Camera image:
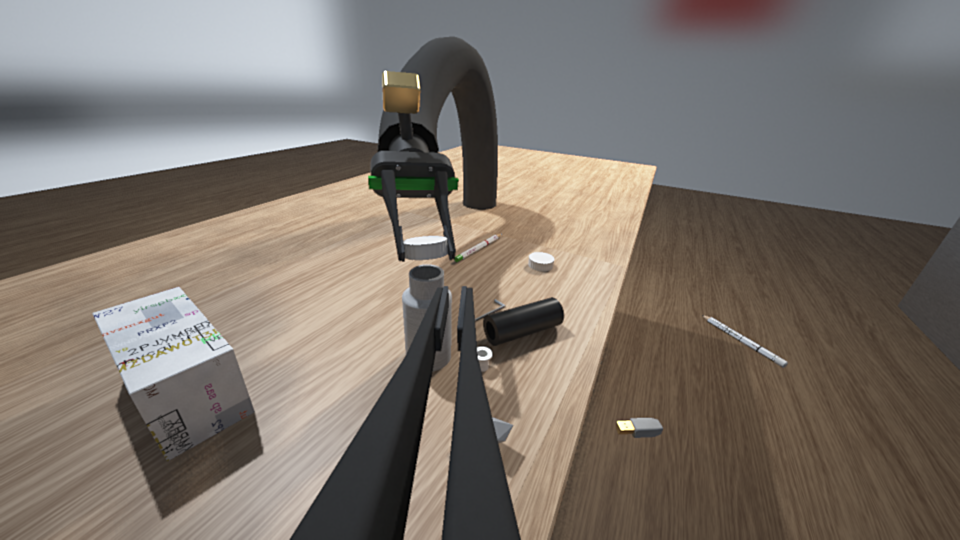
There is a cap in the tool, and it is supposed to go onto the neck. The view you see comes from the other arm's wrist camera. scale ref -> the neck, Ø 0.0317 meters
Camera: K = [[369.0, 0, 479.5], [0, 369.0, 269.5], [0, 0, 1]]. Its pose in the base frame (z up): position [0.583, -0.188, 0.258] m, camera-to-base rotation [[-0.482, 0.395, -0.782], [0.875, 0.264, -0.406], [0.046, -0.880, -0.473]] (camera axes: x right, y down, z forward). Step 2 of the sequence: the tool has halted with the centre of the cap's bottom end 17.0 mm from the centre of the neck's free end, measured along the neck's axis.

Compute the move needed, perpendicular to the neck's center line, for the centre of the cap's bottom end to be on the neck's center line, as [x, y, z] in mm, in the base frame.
[0.0, -0.2, 0.0]
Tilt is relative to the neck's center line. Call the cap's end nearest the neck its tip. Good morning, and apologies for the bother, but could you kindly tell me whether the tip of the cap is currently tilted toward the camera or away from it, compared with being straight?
Toward
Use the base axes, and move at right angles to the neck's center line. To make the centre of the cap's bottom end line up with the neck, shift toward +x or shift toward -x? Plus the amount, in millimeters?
0.0 mm
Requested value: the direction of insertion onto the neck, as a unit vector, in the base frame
[0.00, 0.00, -1.00]
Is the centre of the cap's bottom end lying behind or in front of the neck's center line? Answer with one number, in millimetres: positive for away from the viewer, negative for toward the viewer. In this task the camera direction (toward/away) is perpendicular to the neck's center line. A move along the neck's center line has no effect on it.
-0.1
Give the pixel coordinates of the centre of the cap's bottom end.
(426, 255)
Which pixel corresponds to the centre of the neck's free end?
(426, 272)
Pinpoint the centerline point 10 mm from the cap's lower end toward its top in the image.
(425, 244)
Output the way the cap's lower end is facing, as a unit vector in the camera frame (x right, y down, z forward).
[0.05, 0.96, 0.26]
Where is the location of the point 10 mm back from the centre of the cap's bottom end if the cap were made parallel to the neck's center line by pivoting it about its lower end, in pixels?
(426, 244)
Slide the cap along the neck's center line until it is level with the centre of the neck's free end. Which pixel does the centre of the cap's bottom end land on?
(426, 272)
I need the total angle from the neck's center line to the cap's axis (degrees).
14°
